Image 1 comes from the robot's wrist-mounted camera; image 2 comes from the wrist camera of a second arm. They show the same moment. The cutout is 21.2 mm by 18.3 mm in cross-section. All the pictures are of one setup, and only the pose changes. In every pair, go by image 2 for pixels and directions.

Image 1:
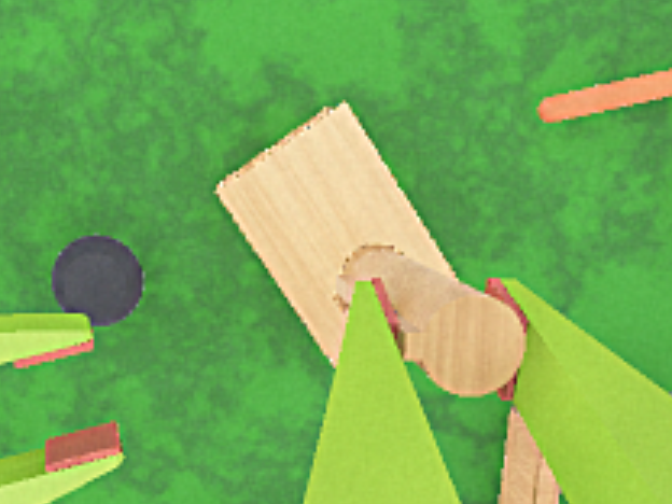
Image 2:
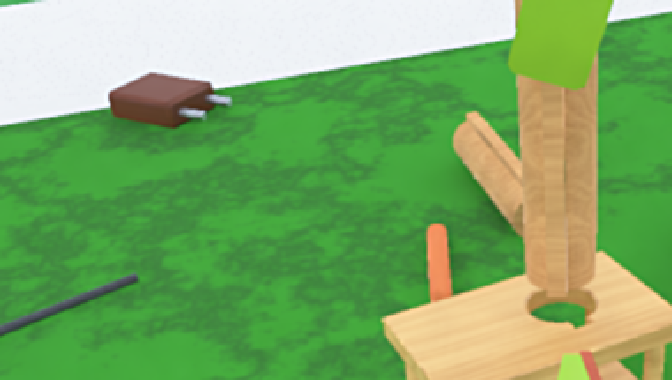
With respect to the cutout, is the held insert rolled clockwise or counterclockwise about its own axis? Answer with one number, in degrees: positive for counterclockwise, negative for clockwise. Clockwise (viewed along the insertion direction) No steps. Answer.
-34
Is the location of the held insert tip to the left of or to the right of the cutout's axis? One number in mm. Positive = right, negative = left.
0
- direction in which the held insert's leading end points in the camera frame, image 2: [0.11, 0.78, 0.61]
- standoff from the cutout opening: 9 mm

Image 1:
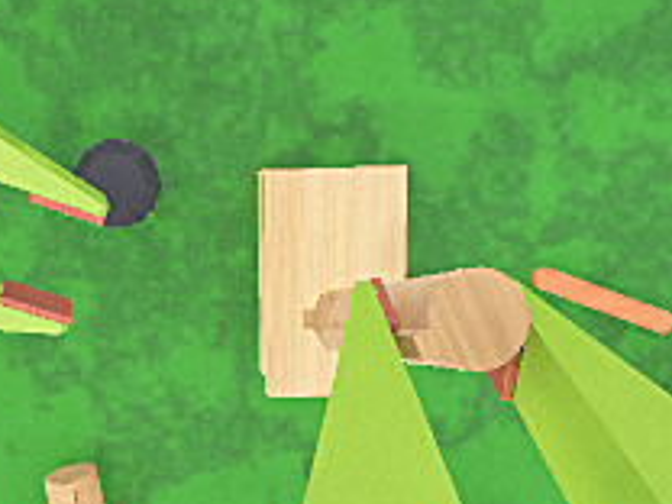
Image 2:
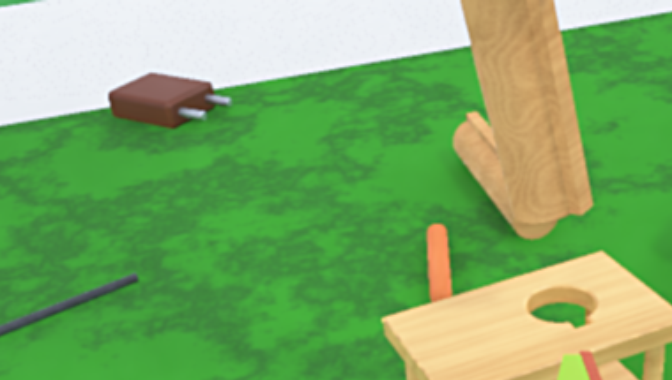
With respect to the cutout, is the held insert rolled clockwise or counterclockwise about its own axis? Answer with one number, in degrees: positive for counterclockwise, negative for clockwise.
+23
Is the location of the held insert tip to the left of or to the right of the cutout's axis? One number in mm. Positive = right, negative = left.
-3
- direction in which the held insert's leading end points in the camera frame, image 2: [0.28, 0.75, 0.60]
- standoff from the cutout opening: 29 mm

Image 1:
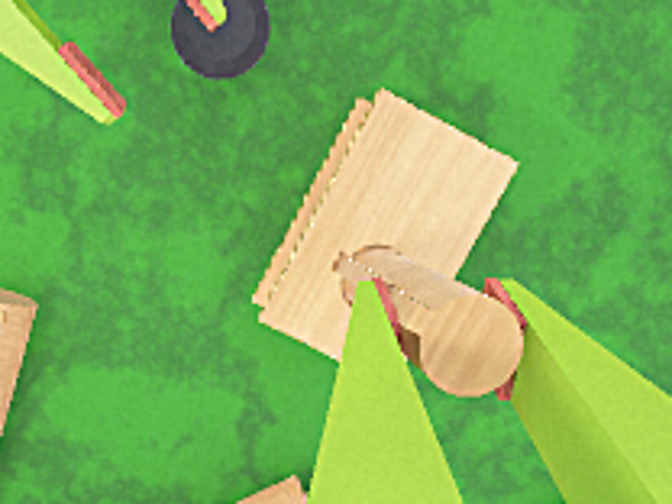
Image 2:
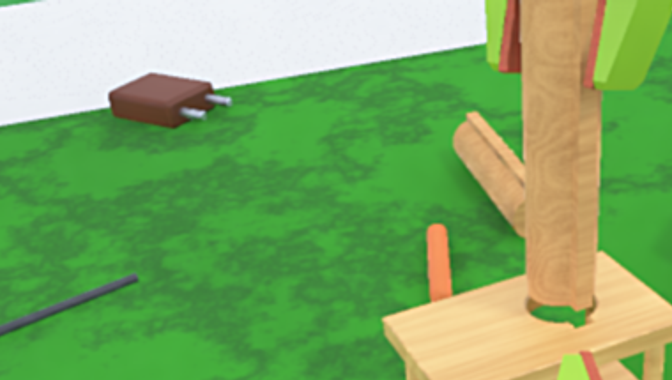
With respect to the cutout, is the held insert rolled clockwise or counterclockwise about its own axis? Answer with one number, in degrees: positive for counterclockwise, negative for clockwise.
0
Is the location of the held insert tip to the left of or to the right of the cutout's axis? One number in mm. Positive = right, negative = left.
0
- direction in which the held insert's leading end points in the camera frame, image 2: [0.09, 0.77, 0.63]
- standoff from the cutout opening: 5 mm
